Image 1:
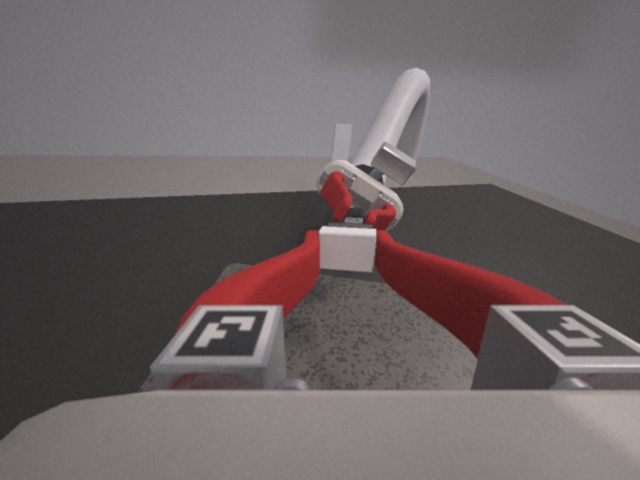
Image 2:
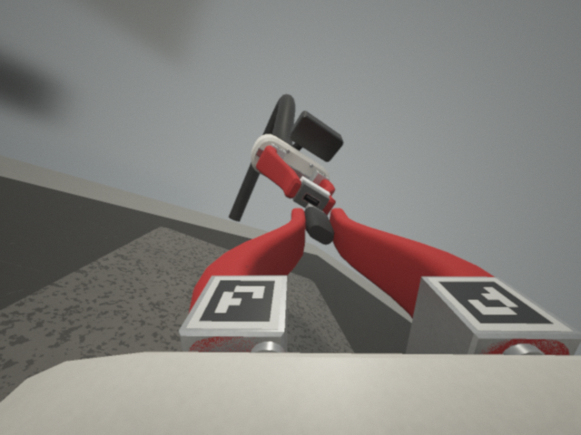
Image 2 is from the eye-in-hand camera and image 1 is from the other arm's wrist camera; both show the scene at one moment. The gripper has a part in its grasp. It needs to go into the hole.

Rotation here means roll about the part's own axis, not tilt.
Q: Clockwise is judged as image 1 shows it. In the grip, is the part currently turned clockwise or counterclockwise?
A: counterclockwise
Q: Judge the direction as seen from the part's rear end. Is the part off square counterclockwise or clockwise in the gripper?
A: clockwise
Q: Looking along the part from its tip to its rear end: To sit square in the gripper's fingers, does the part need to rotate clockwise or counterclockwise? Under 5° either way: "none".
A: clockwise
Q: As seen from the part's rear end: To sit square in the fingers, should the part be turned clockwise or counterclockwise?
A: counterclockwise
